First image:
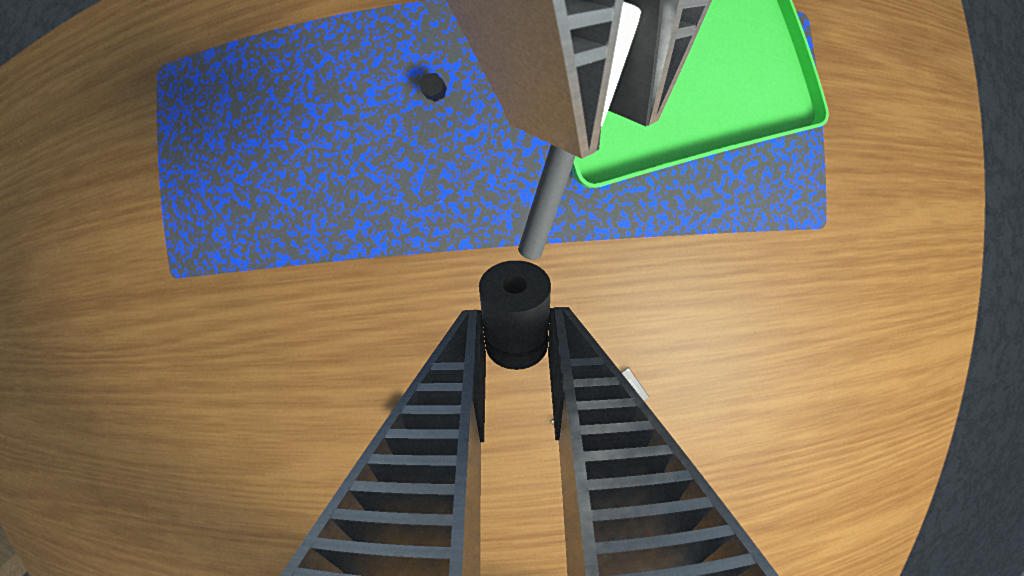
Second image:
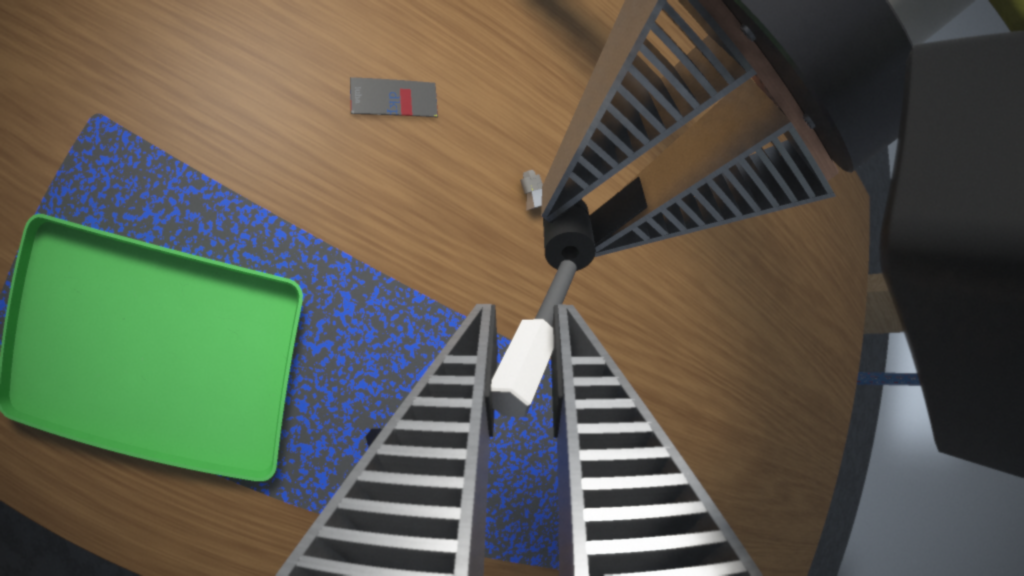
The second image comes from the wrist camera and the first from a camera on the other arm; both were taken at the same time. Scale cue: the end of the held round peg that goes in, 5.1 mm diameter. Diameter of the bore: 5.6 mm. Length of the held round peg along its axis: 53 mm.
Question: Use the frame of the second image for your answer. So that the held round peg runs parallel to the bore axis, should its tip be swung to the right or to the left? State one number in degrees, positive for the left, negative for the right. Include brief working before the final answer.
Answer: Tip at (568, 266)
50 mm back along its center line: (511, 393)
If it were straight, that would be at (581, 411)
The difference has a component of 67.6 px to the left
At about 4.48 px/mm, that's 67.6 / 4.48 = 15.1 mm
Its back end leans asin(15.1 / 50) = 18° that way, so its tip points to the right
=> +18
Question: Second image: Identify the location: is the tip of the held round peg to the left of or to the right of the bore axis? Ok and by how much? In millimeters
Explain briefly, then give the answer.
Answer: Tip at (568, 266), bore at (570, 252)
Gap along the axis ≈ 10.6 mm
Pushed straight in, it lands at (566, 244)
Its miss has a component of 2.9 px to the left
Scale that way ≈ 3.16 px/mm
Offset = 2.9 / 3.16 = 0.9 mm
=> 0.9 mm left
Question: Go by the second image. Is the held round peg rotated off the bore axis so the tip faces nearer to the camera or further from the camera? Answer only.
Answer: Further
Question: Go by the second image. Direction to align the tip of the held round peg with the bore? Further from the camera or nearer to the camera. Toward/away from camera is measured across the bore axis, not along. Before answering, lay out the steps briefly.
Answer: The second image: tip at (568, 266), bore at (570, 252)
The first image: tip at (529, 254), bore at (514, 284)
Let g be the gap along the axis, d the offset away from the second image's camera, and s the offset to the right in the second image
s ≈ -0.9 mm
In the second image it looks 4.0 mm out along the axis: 0.63 g + 0.78 d = 4.0
In the first image it looks 3.2 mm across the axis (right is positive): -0.76 d - 0.65 s = 3.2
Solving: g = 10.6 mm, d = -3.4 mm
=> Further
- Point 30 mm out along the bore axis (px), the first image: (511, 171)
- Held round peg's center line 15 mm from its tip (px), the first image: (549, 190)
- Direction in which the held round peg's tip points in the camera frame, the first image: [-0.25, 0.78, 0.57]
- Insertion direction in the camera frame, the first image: [0.03, 0.69, 0.72]
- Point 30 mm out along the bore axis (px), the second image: (577, 321)
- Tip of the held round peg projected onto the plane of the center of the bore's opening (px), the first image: (529, 289)
